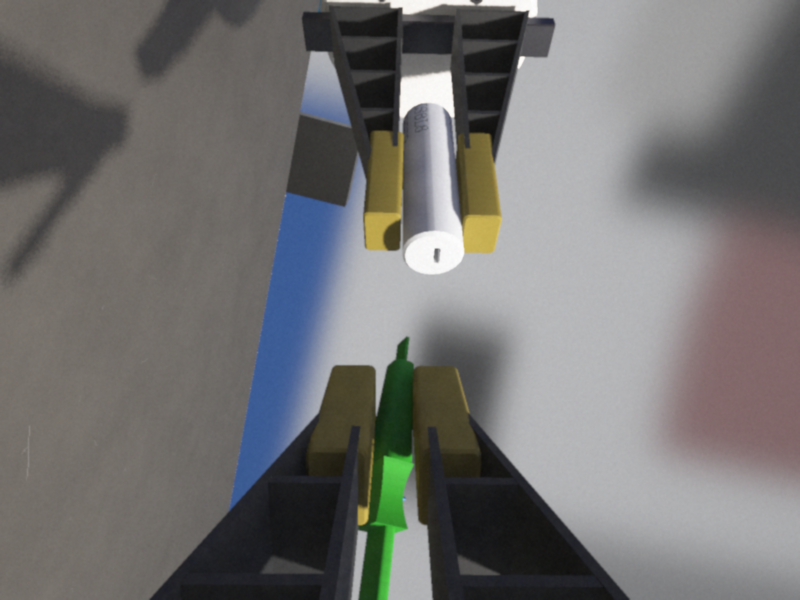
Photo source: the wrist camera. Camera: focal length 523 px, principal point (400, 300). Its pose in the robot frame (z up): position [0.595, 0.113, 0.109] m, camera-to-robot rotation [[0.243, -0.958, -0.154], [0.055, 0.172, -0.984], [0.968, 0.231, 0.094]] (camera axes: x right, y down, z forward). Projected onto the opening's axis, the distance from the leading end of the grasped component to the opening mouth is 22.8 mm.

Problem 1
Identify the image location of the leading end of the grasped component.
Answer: (403, 340)
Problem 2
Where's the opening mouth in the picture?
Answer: (436, 256)
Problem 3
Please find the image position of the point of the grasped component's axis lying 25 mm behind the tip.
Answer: (390, 445)
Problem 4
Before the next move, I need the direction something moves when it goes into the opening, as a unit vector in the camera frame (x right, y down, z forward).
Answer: [0.00, -0.81, 0.59]
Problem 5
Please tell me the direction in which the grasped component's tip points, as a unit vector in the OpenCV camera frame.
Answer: [0.11, -0.81, 0.57]
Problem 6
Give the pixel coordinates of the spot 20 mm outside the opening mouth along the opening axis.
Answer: (439, 322)
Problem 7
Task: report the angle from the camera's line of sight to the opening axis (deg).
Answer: 49
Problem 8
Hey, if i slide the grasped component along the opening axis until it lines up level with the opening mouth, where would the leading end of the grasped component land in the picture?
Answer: (403, 265)
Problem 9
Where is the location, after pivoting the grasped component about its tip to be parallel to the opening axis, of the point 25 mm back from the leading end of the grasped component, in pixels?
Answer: (403, 445)
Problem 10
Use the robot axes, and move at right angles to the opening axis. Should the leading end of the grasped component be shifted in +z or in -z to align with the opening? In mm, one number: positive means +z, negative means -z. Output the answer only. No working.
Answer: 7.2
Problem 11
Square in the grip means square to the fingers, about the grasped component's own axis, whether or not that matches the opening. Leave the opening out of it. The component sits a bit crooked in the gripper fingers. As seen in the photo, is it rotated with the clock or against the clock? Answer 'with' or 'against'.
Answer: with
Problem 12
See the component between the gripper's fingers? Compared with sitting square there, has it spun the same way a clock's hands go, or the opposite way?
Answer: It has spun the same way as a clock's hands, by 26°.
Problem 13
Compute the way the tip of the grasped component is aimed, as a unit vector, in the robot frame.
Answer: [0.72, -0.70, -0.03]
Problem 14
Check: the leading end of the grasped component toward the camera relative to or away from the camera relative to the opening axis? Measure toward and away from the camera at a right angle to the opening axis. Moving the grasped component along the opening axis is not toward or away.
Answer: Away
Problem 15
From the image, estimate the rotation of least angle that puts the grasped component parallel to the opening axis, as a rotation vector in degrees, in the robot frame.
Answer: [4, 4, -2]
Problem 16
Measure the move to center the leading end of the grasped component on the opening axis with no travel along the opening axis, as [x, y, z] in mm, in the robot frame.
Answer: [4.5, 3.0, 7.2]
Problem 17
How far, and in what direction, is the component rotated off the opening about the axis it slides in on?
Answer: 26 degrees clockwise
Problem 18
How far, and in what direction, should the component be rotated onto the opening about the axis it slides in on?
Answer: 26 degrees counterclockwise
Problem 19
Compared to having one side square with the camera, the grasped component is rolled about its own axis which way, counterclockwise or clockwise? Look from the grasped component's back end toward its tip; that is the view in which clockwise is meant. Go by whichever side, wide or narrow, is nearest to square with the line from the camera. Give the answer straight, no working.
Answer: Clockwise
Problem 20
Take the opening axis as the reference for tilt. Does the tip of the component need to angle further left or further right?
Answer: Further left
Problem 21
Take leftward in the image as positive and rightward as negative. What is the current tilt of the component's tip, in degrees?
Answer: -6°
